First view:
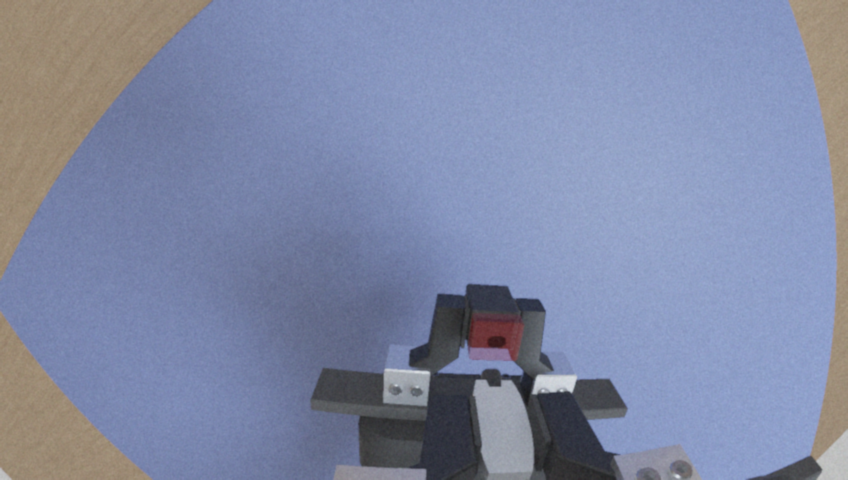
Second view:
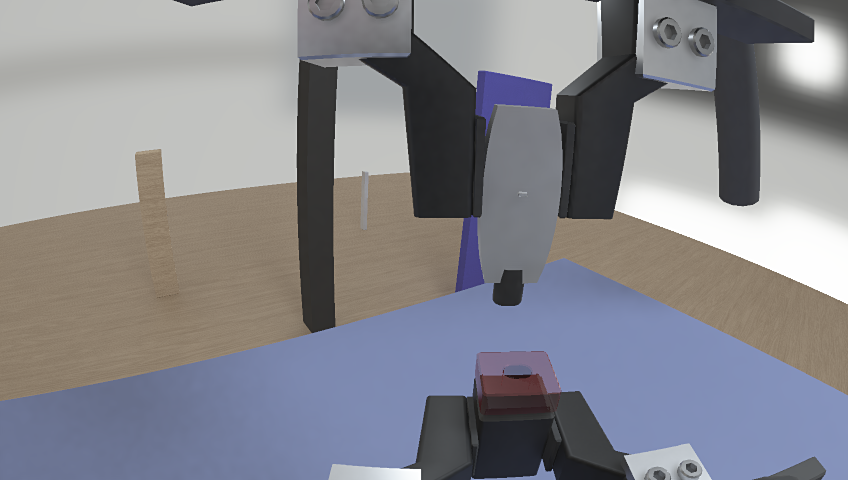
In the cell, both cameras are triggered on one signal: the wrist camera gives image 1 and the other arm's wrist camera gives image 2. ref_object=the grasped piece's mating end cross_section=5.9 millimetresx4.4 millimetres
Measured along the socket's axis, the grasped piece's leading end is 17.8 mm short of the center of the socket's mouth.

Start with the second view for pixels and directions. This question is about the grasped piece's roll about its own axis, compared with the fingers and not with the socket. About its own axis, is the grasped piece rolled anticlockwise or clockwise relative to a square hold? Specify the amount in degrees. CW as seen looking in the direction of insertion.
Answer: Clockwise, 2°

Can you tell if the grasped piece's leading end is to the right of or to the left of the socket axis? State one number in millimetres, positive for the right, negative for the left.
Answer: -4.3

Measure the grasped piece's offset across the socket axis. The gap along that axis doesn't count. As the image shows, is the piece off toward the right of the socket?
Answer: No

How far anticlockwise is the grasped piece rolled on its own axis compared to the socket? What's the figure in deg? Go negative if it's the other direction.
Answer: 1

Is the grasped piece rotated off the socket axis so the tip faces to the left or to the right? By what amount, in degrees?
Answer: Left, 1°

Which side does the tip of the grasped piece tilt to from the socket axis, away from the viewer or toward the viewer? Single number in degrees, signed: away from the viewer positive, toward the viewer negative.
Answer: 3
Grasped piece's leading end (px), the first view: [490, 373]
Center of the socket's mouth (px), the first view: [496, 342]
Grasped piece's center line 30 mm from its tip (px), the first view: [505, 453]
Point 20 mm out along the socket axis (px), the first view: [506, 379]
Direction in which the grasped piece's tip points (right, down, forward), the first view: [0.01, -0.38, 0.93]
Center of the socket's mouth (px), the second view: [517, 371]
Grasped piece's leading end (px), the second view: [506, 300]
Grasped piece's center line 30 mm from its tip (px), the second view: [522, 148]
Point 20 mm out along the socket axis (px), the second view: [529, 291]
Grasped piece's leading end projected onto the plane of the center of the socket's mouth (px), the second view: [497, 370]
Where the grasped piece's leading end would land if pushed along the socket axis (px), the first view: [483, 341]

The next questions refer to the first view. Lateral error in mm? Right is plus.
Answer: -4.0 mm

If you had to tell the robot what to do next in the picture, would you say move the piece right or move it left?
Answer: I'd say move it right.
